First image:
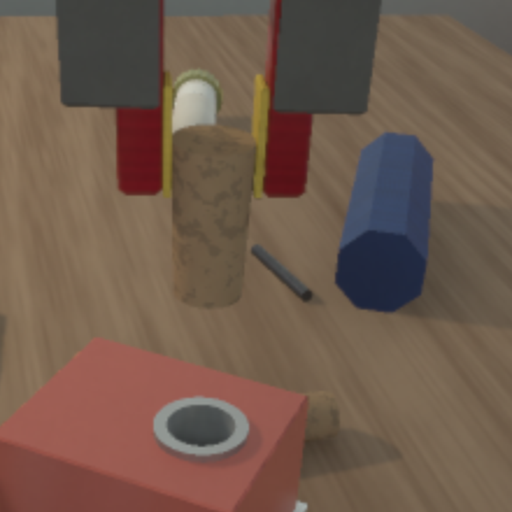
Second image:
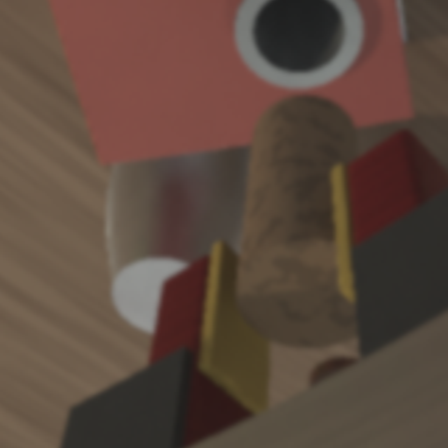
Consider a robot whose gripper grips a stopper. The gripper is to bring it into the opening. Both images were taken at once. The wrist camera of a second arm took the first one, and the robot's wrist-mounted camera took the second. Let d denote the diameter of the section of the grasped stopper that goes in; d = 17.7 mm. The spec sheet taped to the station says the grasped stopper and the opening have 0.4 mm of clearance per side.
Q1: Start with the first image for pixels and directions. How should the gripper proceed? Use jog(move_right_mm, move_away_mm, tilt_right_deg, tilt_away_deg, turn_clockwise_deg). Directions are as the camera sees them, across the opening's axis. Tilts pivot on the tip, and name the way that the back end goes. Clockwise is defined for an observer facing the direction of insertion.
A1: jog(-0.3, 0.1, 0, 0, 0)
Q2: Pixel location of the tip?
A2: [207, 291]
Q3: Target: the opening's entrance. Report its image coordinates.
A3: [201, 424]
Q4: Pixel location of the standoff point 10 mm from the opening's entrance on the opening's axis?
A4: [202, 394]
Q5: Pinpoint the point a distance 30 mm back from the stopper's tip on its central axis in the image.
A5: [212, 173]
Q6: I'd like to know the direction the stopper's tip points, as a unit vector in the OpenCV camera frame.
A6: [-0.06, 0.80, 0.59]
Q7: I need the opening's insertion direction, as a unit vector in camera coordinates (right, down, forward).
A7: [-0.06, 0.80, 0.59]
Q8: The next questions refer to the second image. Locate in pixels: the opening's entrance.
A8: [298, 32]
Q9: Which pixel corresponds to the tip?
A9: [304, 139]
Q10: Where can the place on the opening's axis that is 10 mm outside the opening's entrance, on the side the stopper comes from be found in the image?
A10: [299, 54]
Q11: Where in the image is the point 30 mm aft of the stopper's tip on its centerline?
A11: [309, 258]
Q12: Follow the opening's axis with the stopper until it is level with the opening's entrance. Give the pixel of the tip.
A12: [300, 31]
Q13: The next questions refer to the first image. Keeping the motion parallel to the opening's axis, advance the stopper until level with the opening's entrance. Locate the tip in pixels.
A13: [202, 425]
